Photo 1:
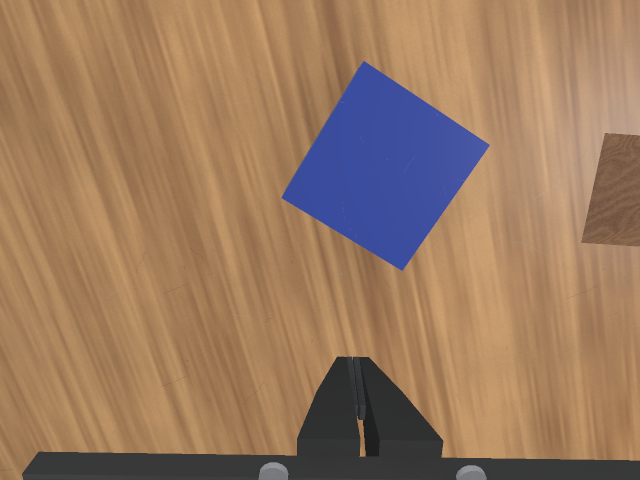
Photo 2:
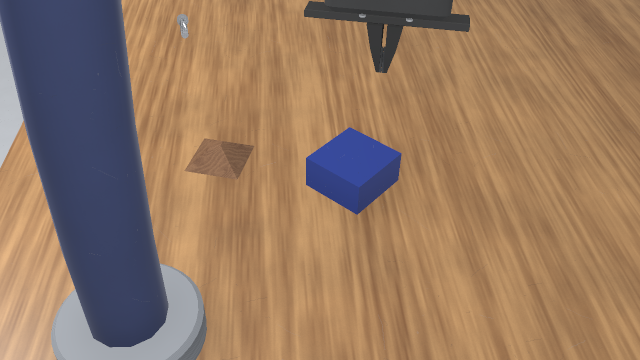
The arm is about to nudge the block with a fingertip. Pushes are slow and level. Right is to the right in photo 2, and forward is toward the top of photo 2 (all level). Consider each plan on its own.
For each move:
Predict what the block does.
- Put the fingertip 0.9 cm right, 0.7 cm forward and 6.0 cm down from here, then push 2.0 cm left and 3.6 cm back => It slides along with almost no turn.
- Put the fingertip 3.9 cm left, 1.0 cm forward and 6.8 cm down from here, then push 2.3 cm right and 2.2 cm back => It slides, and turns clockwise by about 15° (seen from above).
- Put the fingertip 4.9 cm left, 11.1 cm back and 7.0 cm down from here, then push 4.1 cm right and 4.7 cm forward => It slides, and turns counterclockwise by about 35° (seen from above).
